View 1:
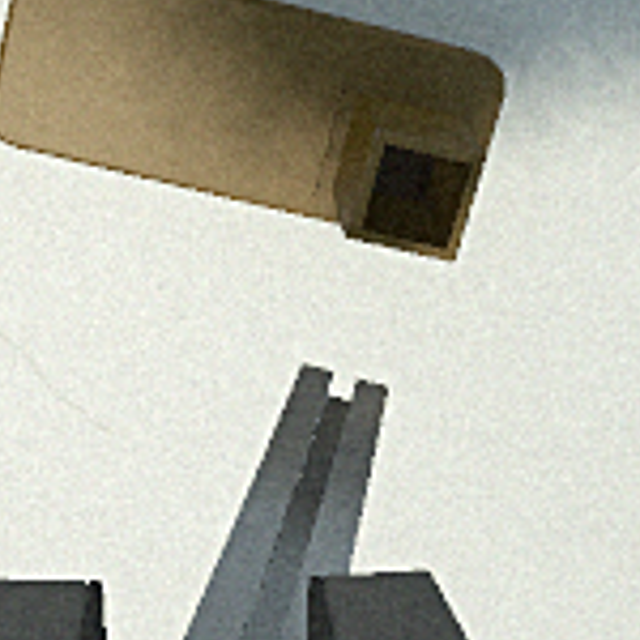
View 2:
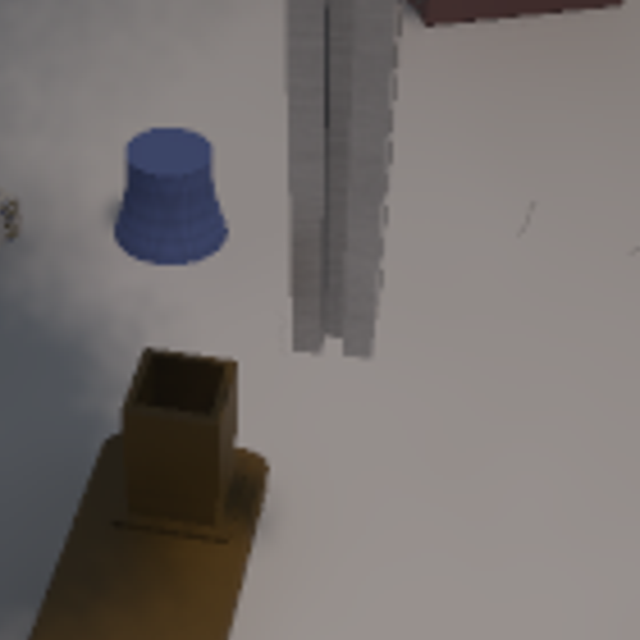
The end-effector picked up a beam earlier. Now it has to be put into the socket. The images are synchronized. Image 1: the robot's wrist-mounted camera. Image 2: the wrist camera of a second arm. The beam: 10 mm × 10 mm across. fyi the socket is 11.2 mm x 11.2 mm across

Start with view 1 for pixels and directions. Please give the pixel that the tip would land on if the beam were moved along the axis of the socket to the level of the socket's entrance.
(323, 349)
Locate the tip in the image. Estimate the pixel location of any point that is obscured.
(334, 415)
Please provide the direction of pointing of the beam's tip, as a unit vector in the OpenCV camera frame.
[0.22, -0.14, 0.97]
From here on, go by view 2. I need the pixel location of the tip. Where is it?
(337, 323)
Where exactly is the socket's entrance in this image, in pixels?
(180, 383)
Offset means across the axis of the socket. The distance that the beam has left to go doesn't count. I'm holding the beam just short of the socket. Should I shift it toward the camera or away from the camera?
I should shift it away from the camera.
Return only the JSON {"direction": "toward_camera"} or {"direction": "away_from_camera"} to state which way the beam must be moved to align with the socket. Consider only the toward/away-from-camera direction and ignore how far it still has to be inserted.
{"direction": "away_from_camera"}
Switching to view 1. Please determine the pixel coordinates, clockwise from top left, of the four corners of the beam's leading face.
(302, 362), (389, 386), (365, 465), (280, 442)
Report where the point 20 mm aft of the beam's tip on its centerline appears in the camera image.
(311, 487)
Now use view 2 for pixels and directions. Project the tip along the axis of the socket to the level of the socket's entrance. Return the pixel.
(325, 433)
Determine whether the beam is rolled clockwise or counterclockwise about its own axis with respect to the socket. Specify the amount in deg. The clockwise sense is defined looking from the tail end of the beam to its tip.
1° counterclockwise
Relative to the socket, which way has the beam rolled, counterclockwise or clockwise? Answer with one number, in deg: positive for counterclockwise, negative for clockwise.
+1
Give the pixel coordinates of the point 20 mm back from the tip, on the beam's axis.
(341, 200)
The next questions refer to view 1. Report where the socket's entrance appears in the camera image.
(416, 197)
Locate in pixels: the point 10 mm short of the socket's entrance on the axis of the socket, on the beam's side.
(428, 222)
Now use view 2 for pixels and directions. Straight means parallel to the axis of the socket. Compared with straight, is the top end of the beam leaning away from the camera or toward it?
Toward
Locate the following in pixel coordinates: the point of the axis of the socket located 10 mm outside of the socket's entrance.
(179, 326)
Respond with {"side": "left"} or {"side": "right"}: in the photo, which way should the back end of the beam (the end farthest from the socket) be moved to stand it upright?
{"side": "right"}
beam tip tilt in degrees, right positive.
4
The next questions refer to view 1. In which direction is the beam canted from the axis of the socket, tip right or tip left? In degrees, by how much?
9° right
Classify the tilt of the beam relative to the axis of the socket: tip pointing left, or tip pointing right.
right
